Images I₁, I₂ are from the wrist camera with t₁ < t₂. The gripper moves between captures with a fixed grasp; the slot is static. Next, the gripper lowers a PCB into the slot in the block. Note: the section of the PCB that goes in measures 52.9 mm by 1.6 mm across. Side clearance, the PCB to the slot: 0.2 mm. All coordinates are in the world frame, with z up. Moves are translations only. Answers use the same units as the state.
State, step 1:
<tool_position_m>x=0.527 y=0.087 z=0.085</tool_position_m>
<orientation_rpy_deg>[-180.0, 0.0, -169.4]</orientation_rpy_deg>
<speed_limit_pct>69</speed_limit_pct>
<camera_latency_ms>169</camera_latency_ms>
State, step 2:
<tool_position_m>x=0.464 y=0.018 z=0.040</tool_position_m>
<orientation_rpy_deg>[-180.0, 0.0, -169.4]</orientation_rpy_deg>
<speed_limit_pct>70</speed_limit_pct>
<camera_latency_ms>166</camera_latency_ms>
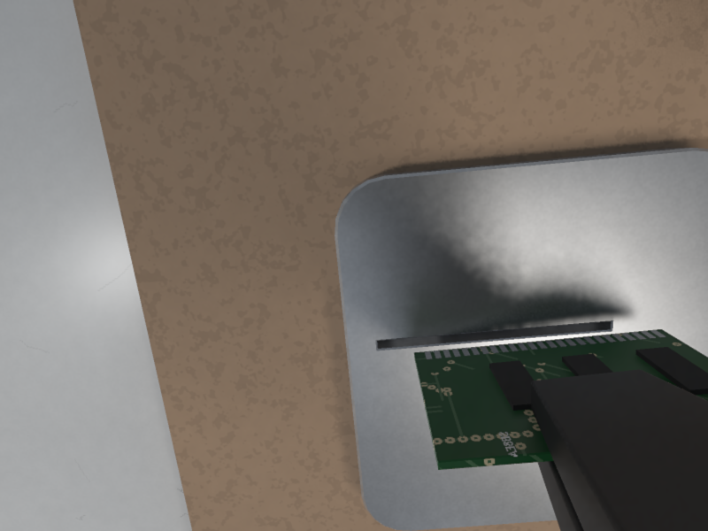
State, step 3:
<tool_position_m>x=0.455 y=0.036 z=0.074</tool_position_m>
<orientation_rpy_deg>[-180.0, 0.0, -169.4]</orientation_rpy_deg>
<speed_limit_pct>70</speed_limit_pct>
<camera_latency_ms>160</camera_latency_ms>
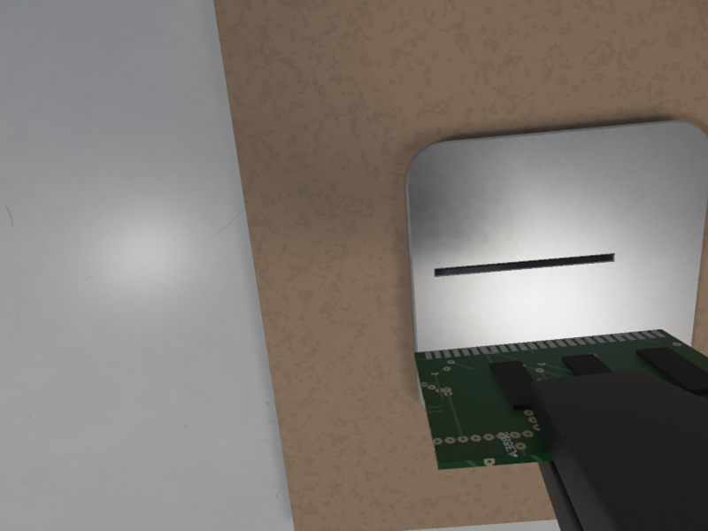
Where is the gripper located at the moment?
x=0.455 y=0.036 z=0.074

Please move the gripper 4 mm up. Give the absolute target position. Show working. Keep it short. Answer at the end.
Now at x=0.455 y=0.036 z=0.074
Move by x=0.000 y=0.000 z=0.004
x: 0.455 + 0.000 = 0.455
y: 0.036 + 0.000 = 0.036
z: 0.074 + 0.004 = 0.078
Answer: x=0.455 y=0.036 z=0.078

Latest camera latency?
160 ms
